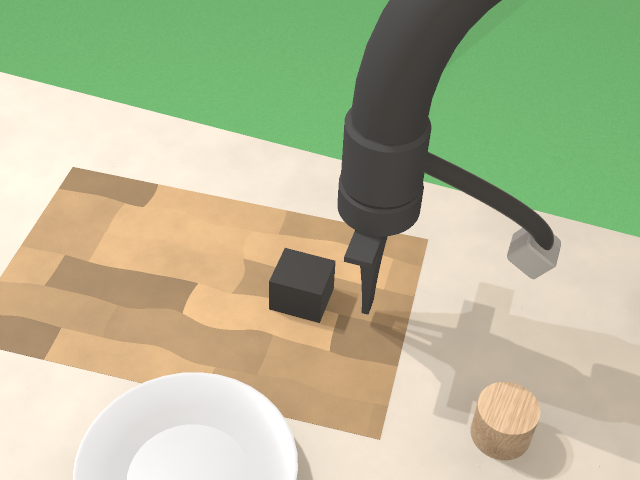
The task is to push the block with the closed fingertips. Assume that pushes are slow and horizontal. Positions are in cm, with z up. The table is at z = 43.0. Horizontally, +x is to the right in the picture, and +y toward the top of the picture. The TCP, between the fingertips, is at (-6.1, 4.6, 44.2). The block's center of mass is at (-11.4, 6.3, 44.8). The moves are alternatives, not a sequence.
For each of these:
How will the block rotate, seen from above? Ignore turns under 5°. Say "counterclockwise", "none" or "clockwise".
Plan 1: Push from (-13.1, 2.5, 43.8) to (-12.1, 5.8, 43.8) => clockwise
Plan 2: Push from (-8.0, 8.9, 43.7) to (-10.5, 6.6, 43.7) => clockwise
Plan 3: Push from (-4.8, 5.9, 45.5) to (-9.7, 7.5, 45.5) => counterclockwise
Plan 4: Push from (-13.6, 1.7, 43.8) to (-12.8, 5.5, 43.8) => clockwise
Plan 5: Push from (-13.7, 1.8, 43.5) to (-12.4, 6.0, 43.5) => clockwise
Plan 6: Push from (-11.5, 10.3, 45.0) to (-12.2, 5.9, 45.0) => counterclockwise
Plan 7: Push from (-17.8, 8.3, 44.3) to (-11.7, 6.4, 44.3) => none
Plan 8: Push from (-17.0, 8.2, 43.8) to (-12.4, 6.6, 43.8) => none
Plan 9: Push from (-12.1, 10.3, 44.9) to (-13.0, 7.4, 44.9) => counterclockwise
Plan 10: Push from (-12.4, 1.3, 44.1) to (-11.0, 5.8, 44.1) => counterclockwise
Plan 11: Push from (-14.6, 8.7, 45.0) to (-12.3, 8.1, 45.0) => clockwise
